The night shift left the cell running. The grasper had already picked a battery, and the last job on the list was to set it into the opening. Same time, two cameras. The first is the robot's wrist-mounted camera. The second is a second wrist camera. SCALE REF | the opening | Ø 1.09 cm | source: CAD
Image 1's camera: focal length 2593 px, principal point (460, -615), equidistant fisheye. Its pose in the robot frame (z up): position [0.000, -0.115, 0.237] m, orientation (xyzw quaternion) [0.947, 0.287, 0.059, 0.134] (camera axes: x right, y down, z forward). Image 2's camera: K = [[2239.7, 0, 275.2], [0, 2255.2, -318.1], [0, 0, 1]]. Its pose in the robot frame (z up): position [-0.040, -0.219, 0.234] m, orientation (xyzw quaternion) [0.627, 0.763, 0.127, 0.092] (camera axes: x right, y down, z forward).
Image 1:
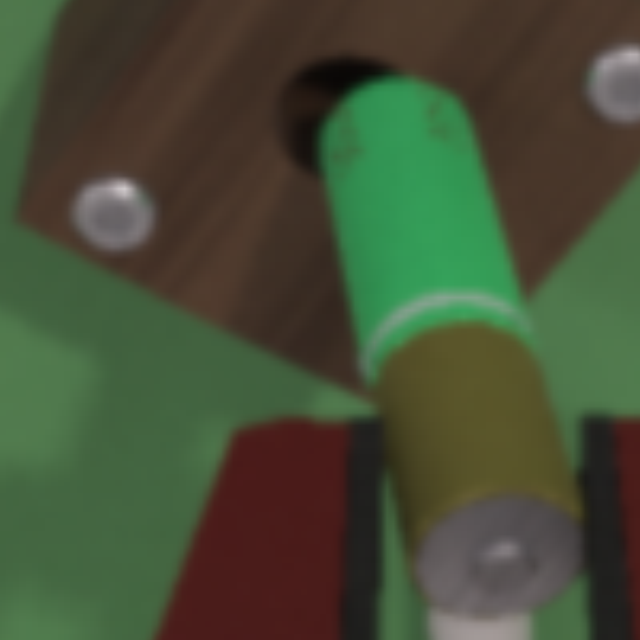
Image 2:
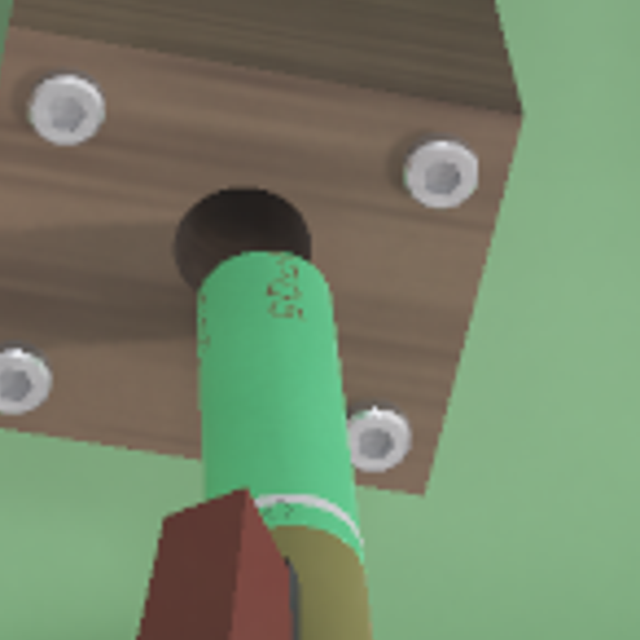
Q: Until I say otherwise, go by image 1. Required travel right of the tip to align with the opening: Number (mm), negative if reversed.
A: -3.2

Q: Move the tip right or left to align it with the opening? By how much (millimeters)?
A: 3.2 mm left

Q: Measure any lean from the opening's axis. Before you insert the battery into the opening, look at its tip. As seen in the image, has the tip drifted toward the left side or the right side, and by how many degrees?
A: The left side, 7 degrees
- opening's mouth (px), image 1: (349, 120)
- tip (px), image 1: (395, 139)
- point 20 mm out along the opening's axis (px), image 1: (348, 286)
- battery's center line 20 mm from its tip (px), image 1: (437, 308)
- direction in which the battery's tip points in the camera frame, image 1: [-0.15, -0.29, 0.95]
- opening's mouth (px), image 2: (242, 248)
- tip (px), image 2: (263, 302)
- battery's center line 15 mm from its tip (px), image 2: (275, 441)
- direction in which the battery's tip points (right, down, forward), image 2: [-0.06, -0.41, 0.91]
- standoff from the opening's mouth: 3.1 mm
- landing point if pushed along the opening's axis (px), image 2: (262, 279)
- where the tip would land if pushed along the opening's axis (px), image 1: (394, 115)

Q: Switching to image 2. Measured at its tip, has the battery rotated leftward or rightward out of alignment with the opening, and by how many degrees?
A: Leftward, 2°

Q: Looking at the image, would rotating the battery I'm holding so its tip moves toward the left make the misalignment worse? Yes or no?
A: Yes
